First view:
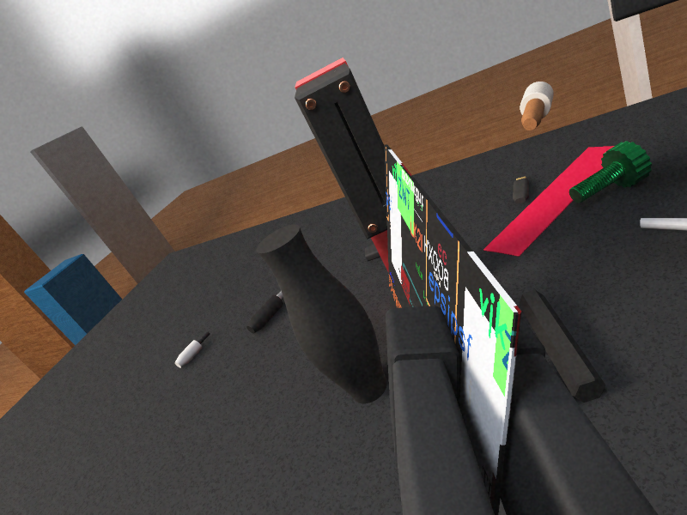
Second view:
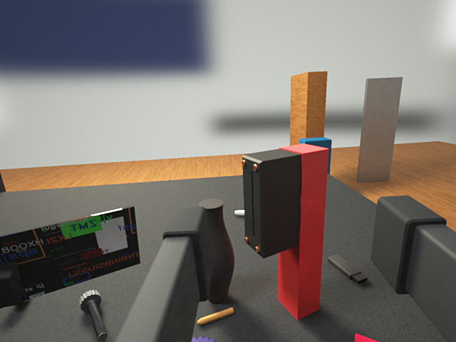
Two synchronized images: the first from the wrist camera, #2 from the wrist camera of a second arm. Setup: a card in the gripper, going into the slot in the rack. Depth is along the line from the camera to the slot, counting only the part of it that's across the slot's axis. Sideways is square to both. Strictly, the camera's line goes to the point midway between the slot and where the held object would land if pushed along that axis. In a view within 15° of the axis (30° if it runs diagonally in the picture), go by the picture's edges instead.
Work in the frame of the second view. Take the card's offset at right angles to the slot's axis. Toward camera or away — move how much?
1.0 mm toward the camera.
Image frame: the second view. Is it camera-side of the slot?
No.
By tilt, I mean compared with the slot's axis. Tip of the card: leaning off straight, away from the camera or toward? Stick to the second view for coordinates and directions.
Away
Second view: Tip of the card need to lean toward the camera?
Yes
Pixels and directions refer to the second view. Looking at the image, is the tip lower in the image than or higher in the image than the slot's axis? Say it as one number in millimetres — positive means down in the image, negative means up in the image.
+1.0
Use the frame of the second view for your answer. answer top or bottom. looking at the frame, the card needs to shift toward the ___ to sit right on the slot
top
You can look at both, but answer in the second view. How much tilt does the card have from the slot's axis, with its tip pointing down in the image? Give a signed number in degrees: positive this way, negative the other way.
-1
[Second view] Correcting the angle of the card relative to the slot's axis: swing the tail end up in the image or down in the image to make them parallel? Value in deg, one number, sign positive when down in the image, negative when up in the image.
-1
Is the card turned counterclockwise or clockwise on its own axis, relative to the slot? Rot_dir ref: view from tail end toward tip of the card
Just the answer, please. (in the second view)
clockwise
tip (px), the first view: (388, 232)
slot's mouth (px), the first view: (361, 157)
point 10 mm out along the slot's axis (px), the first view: (363, 162)
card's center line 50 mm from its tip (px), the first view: (431, 326)
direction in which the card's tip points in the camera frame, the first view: [-0.09, -0.43, 0.90]
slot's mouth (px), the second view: (252, 205)
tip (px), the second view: (137, 237)
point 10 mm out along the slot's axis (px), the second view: (241, 208)
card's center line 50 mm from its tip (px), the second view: (42, 263)
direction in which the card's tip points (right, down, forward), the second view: [0.87, -0.17, 0.45]
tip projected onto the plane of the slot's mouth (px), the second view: (252, 206)
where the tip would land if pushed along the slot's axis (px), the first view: (361, 159)
